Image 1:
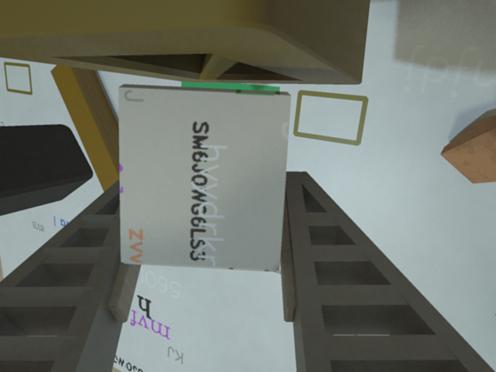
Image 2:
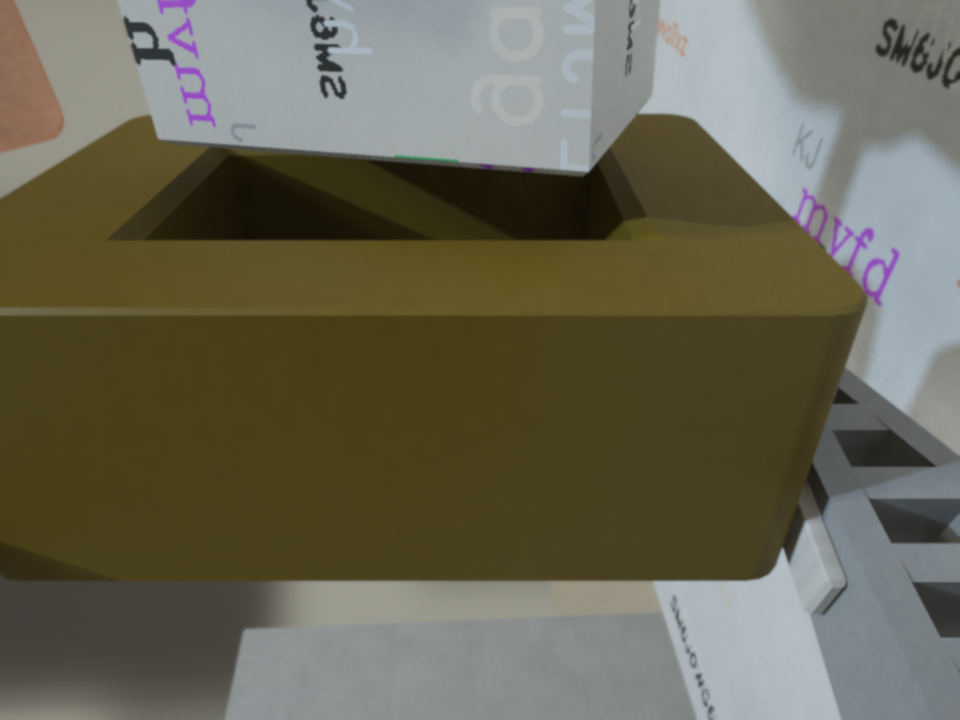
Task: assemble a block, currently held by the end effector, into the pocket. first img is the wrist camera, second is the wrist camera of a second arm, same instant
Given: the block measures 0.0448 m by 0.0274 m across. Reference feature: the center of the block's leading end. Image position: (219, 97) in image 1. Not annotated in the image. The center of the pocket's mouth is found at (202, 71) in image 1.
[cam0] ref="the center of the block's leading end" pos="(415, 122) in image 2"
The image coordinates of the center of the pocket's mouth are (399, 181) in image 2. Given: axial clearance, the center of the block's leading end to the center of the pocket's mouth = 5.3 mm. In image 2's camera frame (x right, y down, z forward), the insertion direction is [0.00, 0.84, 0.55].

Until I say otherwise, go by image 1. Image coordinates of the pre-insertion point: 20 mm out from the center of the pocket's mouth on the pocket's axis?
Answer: (201, 163)

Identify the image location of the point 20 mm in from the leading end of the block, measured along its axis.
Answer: (216, 187)

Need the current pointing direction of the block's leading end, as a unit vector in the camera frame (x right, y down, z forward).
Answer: [0.05, -0.98, -0.17]

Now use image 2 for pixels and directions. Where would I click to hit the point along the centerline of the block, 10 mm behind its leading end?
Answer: (405, 18)

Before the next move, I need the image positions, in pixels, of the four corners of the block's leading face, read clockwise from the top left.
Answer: (169, 143), (312, 89), (645, 102), (582, 176)

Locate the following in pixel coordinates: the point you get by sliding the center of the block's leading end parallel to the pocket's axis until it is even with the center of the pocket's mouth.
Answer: (418, 171)

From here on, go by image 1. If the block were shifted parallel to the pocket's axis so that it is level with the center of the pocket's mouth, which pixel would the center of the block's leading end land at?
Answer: (219, 72)

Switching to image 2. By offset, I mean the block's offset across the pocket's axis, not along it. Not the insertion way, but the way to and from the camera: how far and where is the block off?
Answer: 3.0 mm too far from the camera

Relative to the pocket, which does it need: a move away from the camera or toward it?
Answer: toward

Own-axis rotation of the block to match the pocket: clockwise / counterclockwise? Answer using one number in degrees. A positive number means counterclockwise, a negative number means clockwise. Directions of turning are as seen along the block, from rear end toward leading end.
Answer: 22

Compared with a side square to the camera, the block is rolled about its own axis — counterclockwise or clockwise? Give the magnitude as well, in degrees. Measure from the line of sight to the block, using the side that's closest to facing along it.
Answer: 28° clockwise

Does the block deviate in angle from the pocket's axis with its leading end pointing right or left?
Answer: Right

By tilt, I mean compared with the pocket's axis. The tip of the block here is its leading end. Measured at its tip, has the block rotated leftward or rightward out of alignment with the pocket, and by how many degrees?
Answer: Rightward, 3°

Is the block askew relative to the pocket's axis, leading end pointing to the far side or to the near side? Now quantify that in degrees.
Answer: 1° to the near side

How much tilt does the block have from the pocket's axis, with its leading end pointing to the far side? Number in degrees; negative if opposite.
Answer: -1
